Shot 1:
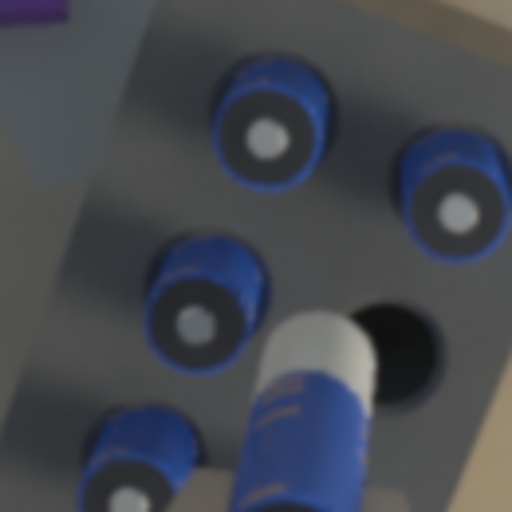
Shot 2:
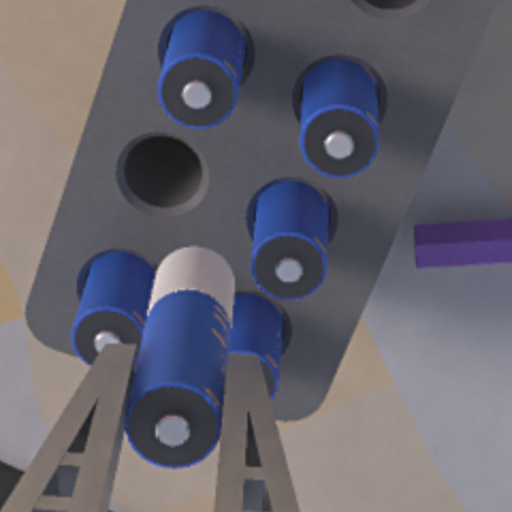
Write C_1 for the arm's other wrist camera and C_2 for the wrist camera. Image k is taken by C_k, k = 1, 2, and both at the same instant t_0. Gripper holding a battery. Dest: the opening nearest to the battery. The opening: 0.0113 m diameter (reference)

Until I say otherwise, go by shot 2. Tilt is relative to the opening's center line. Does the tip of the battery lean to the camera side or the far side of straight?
It leans to the far side, by 7°.
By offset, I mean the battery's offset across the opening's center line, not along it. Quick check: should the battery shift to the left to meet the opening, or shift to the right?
It should shift to the left.
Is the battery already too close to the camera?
No
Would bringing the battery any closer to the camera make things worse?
No
